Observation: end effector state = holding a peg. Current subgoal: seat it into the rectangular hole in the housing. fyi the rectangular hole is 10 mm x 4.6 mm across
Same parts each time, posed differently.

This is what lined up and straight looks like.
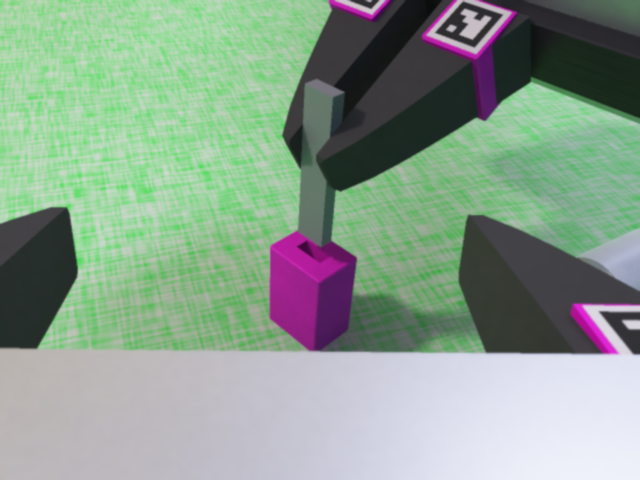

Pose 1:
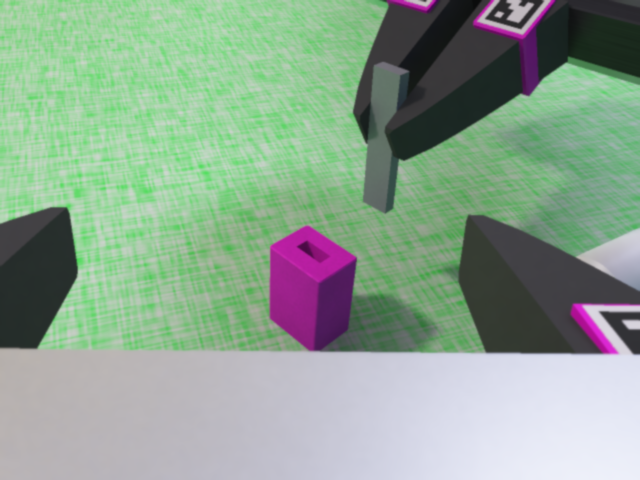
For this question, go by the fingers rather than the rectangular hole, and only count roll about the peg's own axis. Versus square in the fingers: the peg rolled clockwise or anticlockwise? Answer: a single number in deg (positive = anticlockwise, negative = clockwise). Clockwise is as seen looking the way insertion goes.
0

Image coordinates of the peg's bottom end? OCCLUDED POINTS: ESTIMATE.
[377, 205]

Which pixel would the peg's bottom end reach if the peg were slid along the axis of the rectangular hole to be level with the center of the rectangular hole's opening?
[377, 207]

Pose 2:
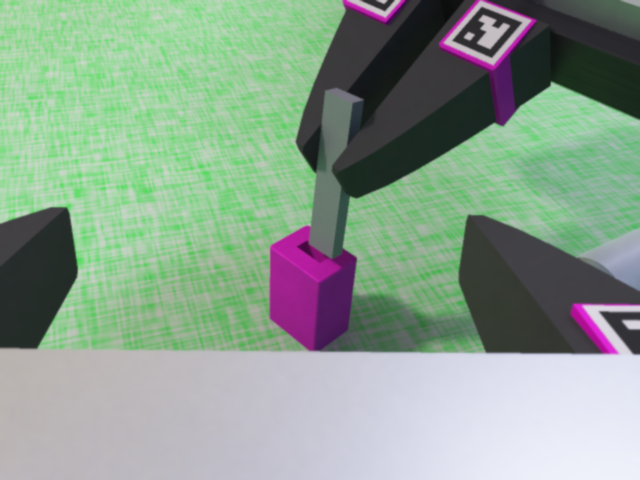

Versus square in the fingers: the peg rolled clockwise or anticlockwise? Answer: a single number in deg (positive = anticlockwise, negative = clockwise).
0

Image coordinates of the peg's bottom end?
[325, 248]

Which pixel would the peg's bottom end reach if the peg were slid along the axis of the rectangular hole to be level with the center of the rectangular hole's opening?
[324, 257]

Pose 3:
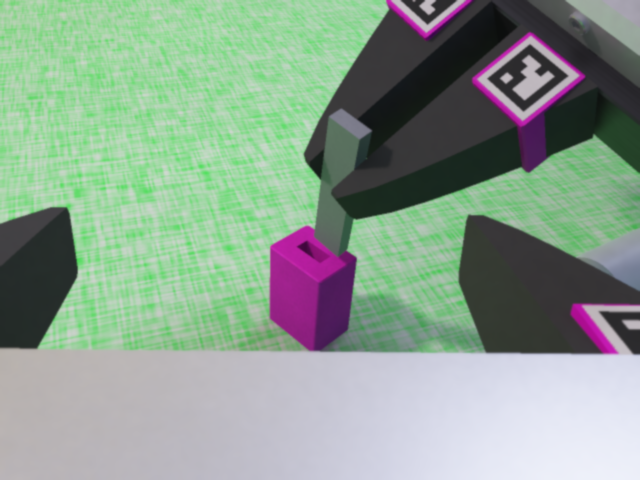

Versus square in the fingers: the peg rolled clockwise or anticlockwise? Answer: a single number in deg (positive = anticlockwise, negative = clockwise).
13

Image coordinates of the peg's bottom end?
[330, 242]

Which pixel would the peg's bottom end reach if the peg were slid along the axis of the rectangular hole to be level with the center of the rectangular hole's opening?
[329, 259]

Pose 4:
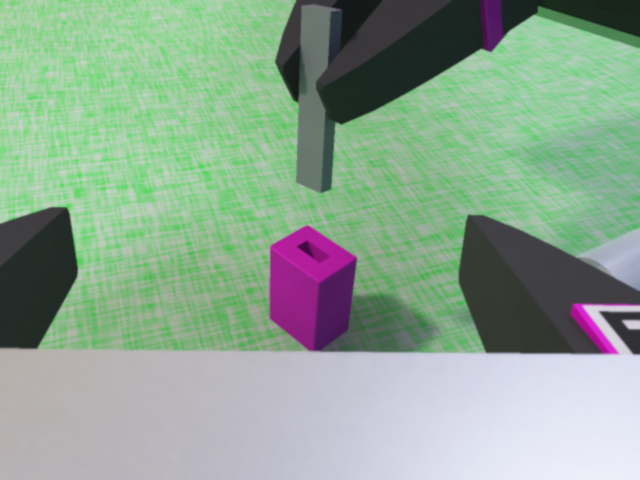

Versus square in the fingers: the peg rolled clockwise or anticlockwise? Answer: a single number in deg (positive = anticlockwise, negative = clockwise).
0

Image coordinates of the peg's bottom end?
[313, 185]

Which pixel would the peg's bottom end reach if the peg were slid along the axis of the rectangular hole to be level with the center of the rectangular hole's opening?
[309, 248]

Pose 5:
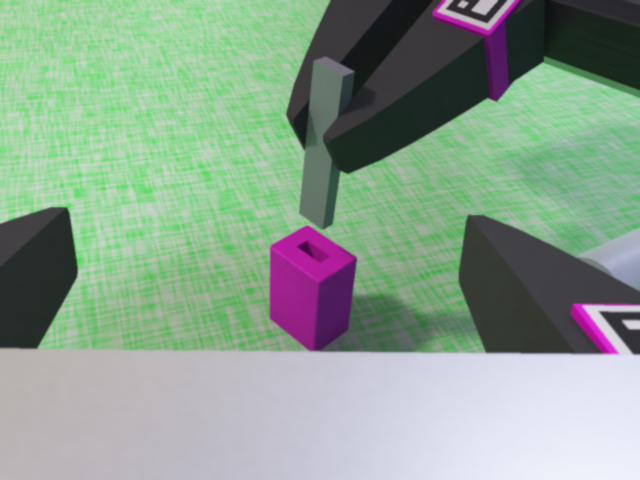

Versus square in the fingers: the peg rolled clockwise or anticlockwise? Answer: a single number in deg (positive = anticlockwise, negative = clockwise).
0

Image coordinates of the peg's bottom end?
[315, 218]

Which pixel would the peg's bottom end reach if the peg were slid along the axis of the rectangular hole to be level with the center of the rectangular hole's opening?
[313, 251]

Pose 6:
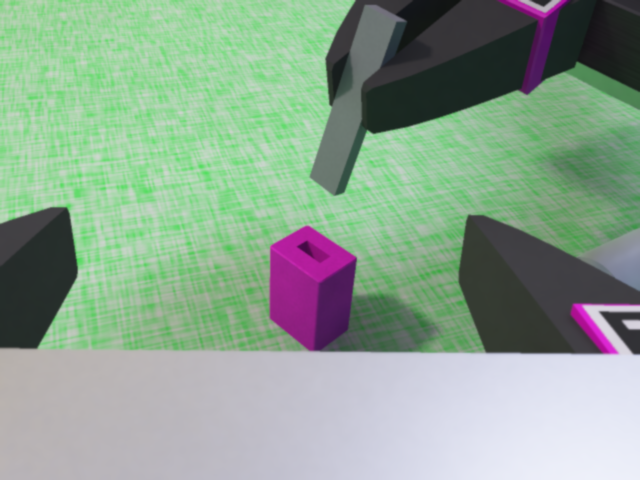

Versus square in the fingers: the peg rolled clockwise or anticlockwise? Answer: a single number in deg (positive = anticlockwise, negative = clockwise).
0

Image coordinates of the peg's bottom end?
[326, 185]

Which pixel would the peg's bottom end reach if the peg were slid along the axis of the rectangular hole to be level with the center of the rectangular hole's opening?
[320, 258]

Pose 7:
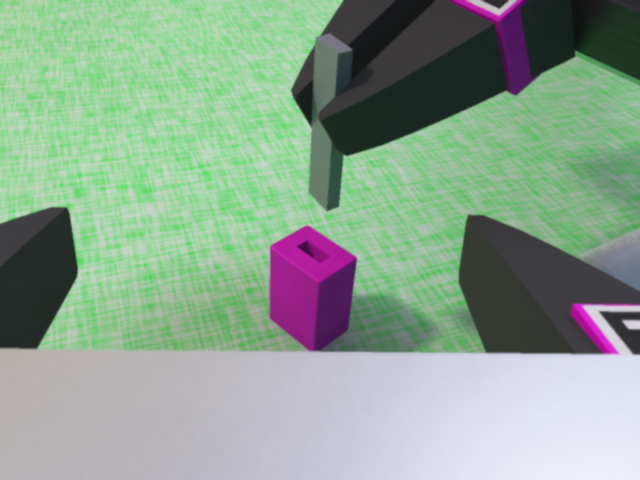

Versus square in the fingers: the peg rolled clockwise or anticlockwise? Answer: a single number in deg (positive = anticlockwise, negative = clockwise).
0

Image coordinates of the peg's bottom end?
[323, 199]

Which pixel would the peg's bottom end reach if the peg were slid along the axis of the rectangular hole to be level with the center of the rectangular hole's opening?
[320, 246]
